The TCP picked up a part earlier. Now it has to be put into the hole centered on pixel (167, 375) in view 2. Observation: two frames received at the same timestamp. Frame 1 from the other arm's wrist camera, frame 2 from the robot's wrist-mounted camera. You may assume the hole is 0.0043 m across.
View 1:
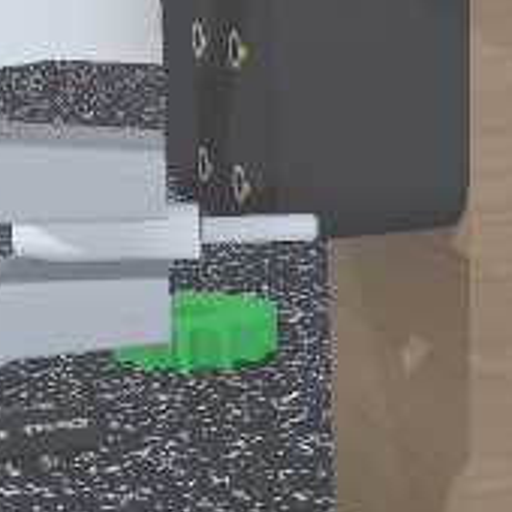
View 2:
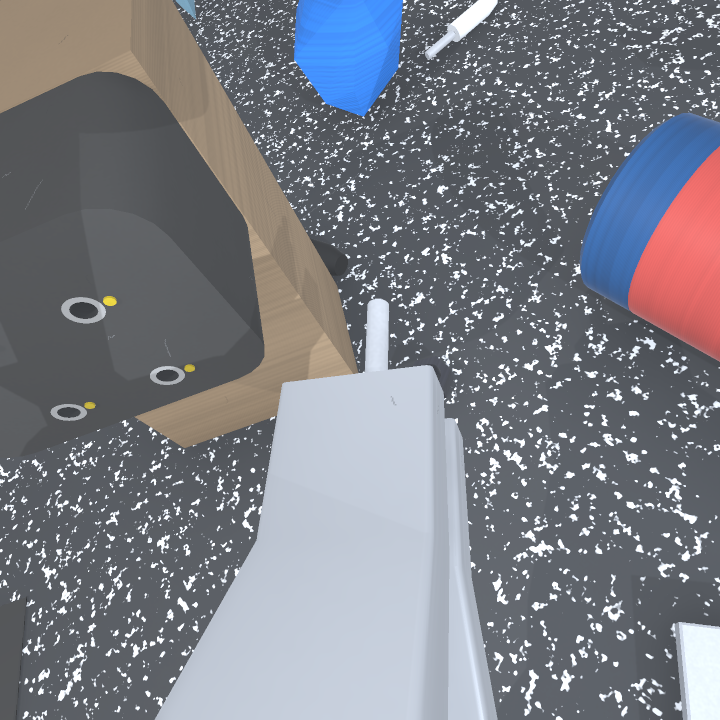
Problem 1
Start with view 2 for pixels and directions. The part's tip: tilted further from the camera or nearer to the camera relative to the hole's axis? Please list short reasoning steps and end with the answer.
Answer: Tip at (378, 302)
10 mm back along its center line: (377, 348)
If it were straight, that would be at (390, 345)
The difference has a component of 2.5 px further from the camera
At about 3.33 px/mm, that's 2.5 / 3.33 = 0.8 mm
Its back end leans asin(0.8 / 10) = 5° that way, so its tip points nearer to the camera
Answer: Nearer
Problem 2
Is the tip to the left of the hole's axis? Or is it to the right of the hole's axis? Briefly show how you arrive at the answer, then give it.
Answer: Tip at (378, 302), hole at (167, 375)
Gap along the axis ≈ 1.9 mm
Pushed straight in, it lands at (376, 295)
Its miss has a component of 217.9 px to the right
Scale that way ≈ 5.23 px/mm
Offset = 217.9 / 5.23 = 41.7 mm
Answer: Right
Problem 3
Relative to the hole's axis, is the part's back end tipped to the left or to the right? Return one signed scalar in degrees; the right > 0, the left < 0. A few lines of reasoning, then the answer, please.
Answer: Tip at (378, 302)
10 mm back along its center line: (377, 348)
If it were straight, that would be at (390, 345)
The difference has a component of 13.2 px to the left
At about 5.55 px/mm, that's 13.2 / 5.55 = 2.4 mm
Its back end leans asin(2.4 / 10) = 14° that way, so its tip points to the right
Answer: -14
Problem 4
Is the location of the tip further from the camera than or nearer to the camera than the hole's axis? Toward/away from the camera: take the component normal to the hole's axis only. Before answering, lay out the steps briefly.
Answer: View 2: tip at (378, 302), hole at (167, 375)
View 1: tip at (316, 226), hole at (239, 183)
Let g be the gap along the axis, d the offset away from view 2's camera, and s the offset to the right in view 2
s ≈ 41.7 mm
In view 2 it looks -12.4 mm out along the axis: 0.83 g + 0.55 d - 0.12 s = -12.4
In view 1 it looks 7.7 mm across the axis (down is positive): 0.85 d + 0.52 s = 7.7
Solving: g = 2.0 mm, d = -16.5 mm
Answer: Nearer
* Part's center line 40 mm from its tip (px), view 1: (52, 235)
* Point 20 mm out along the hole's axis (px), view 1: (130, 193)
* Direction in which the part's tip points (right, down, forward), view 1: [1.00, -0.04, 0.05]
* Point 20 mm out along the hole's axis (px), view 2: (169, 466)
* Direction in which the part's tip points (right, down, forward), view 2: [0.03, -0.87, 0.50]
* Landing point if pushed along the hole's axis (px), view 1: (328, 225)
